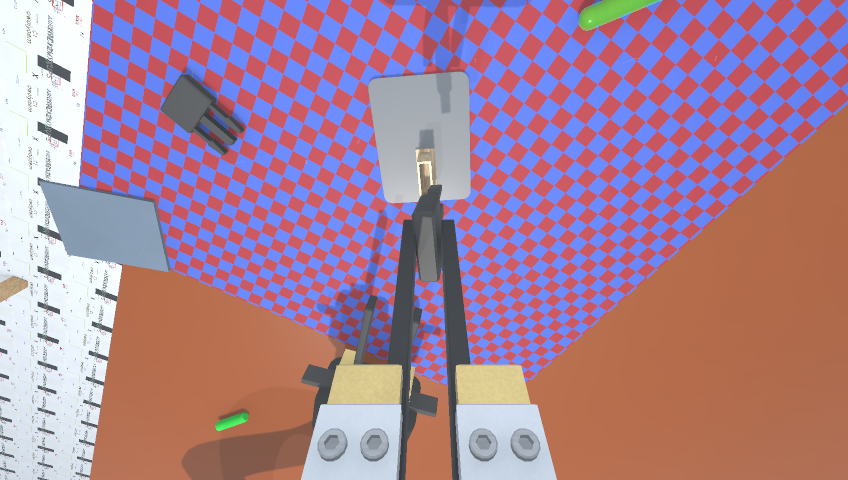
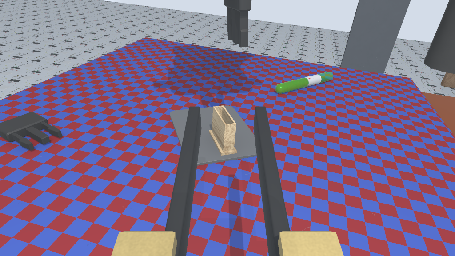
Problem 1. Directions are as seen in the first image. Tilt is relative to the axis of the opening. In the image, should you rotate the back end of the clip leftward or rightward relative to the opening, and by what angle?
Rightward, 6°
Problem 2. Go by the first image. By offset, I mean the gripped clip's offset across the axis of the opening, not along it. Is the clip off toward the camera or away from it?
toward
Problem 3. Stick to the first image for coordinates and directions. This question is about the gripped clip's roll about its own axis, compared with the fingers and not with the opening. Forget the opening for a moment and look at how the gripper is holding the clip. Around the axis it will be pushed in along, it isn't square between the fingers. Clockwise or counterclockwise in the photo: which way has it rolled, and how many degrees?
counterclockwise, 5 degrees
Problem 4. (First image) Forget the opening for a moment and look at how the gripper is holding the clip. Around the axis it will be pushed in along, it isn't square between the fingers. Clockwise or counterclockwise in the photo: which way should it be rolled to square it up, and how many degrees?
clockwise, 5 degrees
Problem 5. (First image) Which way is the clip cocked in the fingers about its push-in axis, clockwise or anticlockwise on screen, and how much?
anticlockwise, 5°
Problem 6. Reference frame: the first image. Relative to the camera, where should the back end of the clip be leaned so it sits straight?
Away from the camera
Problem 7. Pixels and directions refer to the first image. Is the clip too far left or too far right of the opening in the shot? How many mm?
Right, 8 mm
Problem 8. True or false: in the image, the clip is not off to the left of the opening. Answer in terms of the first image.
True
